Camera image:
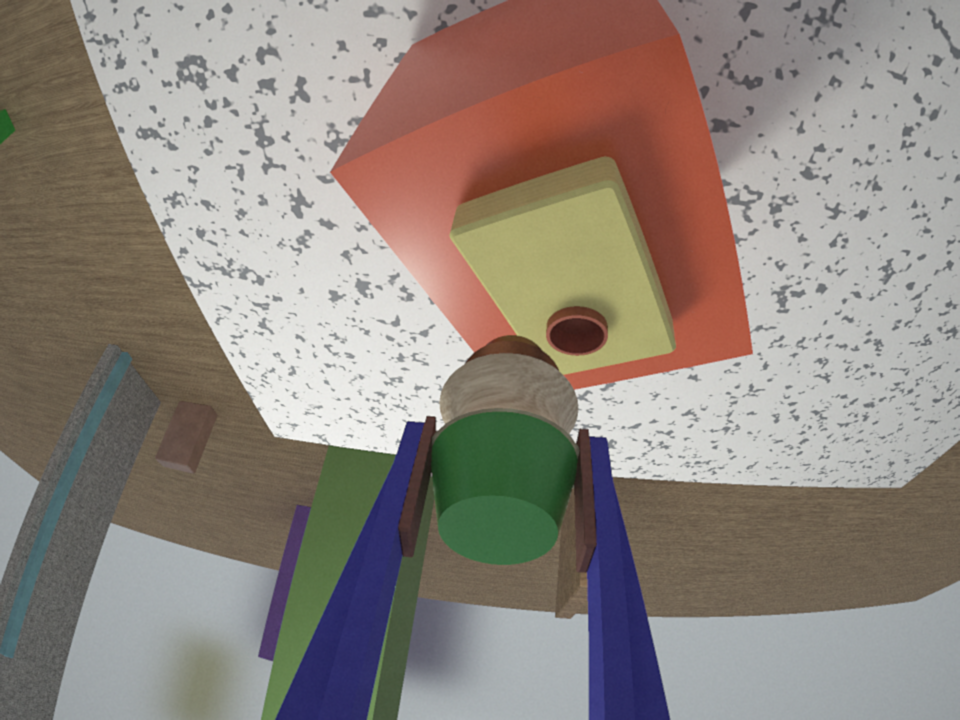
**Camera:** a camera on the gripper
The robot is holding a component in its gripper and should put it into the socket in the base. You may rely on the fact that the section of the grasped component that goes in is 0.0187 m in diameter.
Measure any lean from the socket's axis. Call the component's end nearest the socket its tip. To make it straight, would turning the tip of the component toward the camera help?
Yes
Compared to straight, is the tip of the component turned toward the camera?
No
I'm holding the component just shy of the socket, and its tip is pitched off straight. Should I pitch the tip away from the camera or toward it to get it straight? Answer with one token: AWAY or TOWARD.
TOWARD
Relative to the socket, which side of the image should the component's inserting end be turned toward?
Right
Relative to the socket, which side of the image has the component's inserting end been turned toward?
Left
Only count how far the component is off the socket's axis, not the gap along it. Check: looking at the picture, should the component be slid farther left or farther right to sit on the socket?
Farther right
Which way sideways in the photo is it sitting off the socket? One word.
left
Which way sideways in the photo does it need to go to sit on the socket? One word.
right
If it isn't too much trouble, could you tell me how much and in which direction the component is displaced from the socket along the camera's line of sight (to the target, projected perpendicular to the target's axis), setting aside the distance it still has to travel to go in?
26 mm toward the camera
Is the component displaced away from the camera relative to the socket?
No
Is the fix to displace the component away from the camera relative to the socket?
Yes
